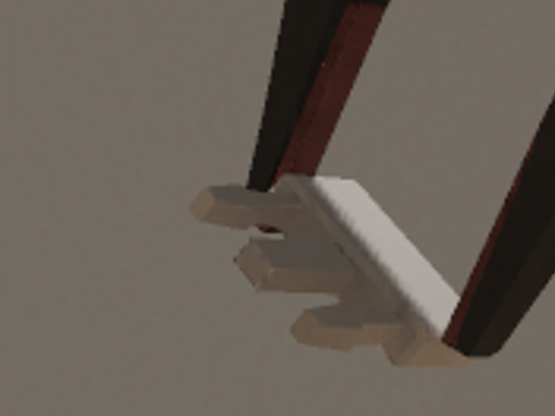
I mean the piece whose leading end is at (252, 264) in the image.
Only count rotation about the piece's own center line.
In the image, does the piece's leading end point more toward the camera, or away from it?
Toward
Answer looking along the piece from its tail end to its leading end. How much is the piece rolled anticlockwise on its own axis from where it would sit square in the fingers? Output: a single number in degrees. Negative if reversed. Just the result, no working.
+16.6
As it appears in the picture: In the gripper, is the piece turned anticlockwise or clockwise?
Clockwise
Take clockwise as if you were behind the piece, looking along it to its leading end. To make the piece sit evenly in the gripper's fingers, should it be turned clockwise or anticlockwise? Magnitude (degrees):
16.6° clockwise
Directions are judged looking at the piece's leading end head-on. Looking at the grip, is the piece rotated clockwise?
Yes
